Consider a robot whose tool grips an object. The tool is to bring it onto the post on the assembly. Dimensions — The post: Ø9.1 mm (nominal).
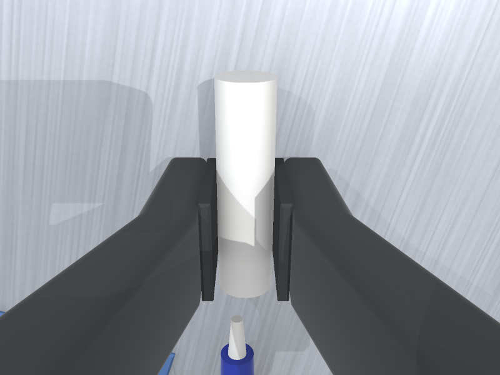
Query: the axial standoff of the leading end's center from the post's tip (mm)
10 mm

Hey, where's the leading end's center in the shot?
(245, 283)

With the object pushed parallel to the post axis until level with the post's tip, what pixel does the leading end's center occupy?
(245, 320)

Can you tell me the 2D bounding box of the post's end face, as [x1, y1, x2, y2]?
[231, 315, 242, 322]

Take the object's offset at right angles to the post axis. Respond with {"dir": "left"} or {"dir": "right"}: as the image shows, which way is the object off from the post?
{"dir": "right"}

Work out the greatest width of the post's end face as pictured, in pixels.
11 px

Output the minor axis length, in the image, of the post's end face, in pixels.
7 px

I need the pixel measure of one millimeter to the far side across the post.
2.7

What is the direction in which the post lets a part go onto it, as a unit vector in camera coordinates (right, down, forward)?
[0.00, 0.92, 0.40]

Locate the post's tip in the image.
(236, 318)

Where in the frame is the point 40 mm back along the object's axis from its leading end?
(245, 111)

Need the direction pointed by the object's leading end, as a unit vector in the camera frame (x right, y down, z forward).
[0.00, 0.91, 0.40]

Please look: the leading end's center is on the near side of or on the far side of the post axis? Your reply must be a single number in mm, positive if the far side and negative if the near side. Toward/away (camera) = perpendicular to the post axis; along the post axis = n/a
-1

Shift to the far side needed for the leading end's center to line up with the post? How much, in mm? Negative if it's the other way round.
+1
